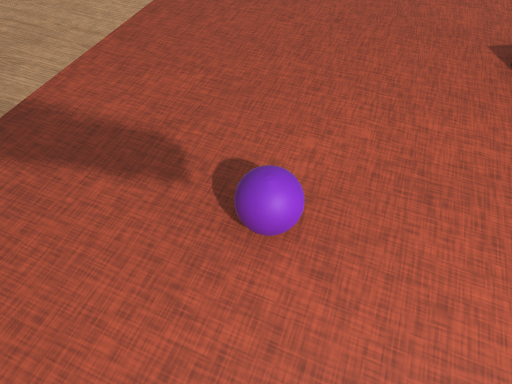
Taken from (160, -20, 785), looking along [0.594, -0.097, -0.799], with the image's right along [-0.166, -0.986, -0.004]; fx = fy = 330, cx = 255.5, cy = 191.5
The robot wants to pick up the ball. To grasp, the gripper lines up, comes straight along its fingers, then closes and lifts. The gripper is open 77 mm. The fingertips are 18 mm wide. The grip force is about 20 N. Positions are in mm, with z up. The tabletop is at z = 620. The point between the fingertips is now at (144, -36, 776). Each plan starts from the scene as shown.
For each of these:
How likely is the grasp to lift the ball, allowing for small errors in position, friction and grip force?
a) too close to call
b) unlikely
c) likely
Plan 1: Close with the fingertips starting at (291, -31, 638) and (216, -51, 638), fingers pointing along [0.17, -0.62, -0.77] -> c
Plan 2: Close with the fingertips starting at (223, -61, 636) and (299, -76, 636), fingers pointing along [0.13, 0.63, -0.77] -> b
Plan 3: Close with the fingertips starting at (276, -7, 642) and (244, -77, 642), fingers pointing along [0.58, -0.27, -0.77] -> c
